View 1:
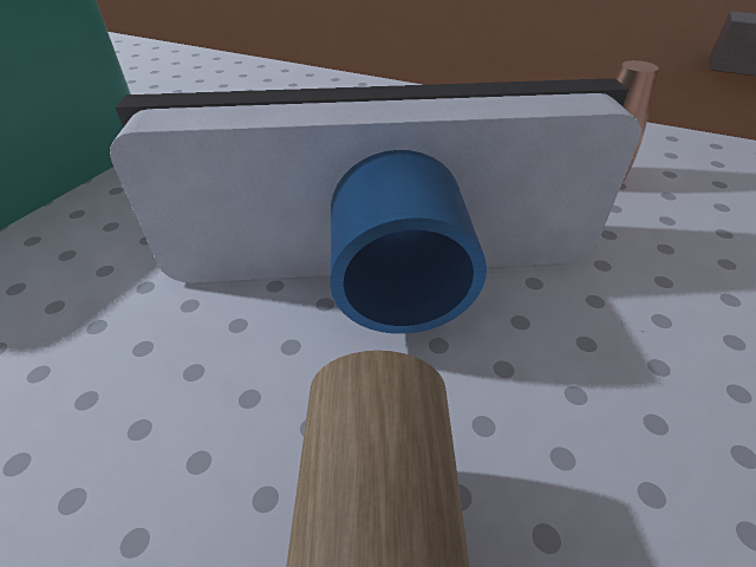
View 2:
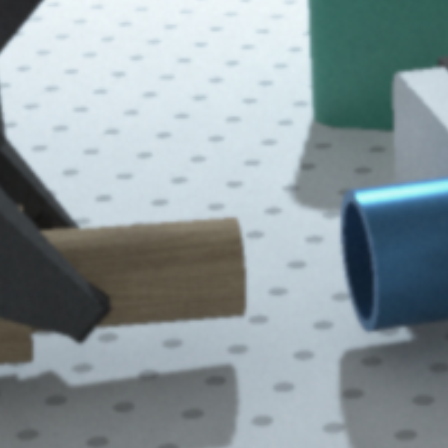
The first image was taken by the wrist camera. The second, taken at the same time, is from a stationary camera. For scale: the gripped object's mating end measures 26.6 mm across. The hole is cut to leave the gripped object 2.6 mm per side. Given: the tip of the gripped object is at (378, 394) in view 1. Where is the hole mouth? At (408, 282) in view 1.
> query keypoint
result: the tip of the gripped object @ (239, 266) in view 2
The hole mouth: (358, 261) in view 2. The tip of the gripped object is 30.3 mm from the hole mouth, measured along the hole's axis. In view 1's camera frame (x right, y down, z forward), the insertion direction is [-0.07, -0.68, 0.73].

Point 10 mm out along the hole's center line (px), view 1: (413, 312)
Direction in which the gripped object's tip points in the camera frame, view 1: [0.00, -0.66, 0.75]
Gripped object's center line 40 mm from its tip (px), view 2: (88, 278)
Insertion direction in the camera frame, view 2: [0.96, -0.13, 0.24]
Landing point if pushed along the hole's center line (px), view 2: (349, 251)
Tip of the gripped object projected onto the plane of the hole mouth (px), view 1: (369, 288)
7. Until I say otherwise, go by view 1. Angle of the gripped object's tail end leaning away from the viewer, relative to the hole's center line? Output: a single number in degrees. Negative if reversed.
-3
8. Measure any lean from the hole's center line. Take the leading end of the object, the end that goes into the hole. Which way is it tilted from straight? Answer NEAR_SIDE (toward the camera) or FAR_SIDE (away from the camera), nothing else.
FAR_SIDE
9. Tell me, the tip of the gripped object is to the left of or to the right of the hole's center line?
Left
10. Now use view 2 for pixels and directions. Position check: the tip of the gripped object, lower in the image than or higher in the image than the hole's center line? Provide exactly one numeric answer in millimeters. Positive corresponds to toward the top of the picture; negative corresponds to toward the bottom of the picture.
+3.0
